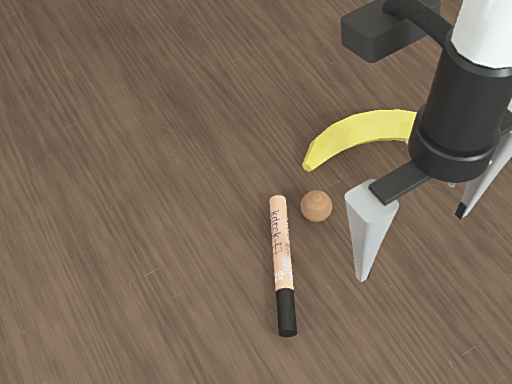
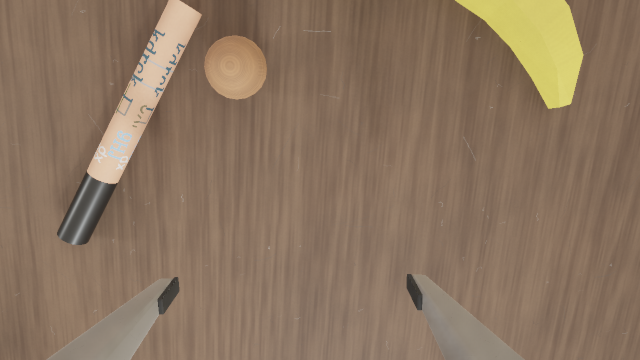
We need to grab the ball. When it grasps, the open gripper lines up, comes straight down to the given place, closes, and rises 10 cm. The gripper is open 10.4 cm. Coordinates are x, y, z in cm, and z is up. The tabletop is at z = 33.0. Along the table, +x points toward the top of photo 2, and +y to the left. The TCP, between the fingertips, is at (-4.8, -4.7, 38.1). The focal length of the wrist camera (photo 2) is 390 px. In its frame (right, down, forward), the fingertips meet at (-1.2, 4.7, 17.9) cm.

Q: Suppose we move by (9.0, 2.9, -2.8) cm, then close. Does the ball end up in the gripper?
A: No
